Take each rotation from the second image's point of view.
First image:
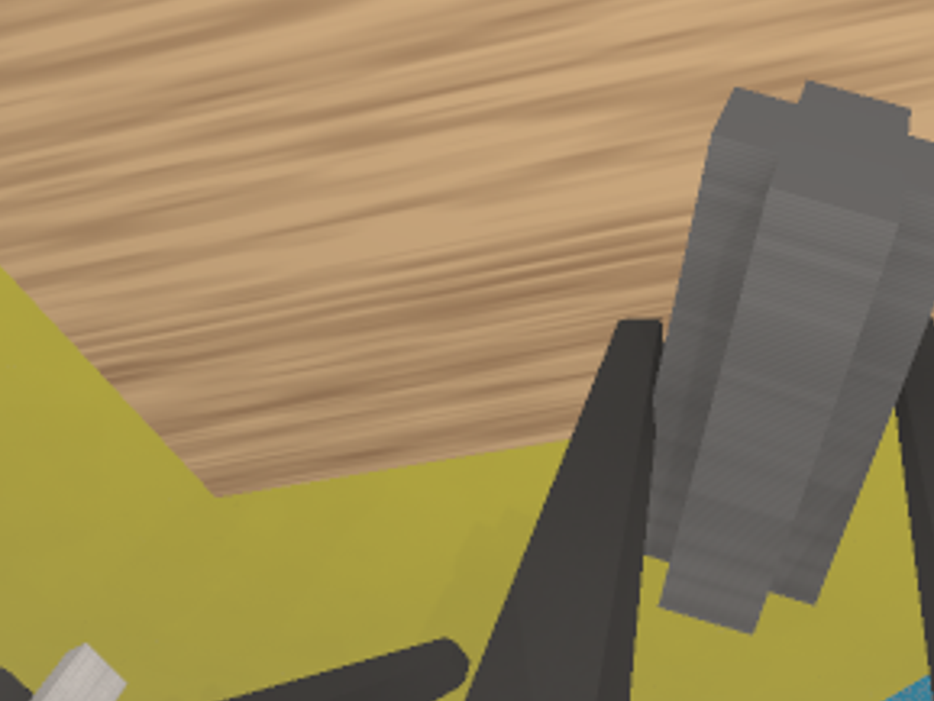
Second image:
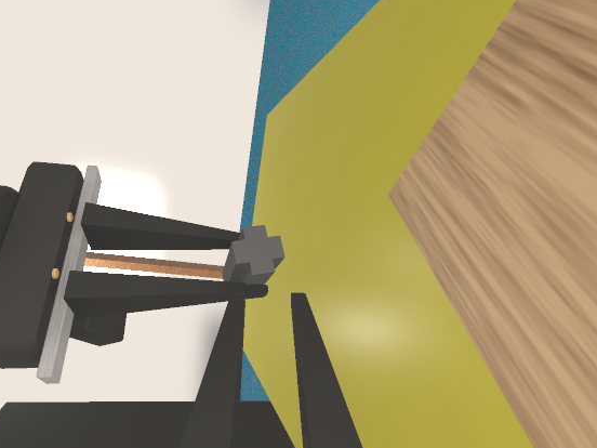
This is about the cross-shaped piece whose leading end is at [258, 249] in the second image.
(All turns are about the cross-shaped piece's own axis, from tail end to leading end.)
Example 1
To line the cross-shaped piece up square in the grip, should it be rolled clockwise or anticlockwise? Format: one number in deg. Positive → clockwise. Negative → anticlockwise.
+9.8

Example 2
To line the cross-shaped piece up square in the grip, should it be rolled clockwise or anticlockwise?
clockwise
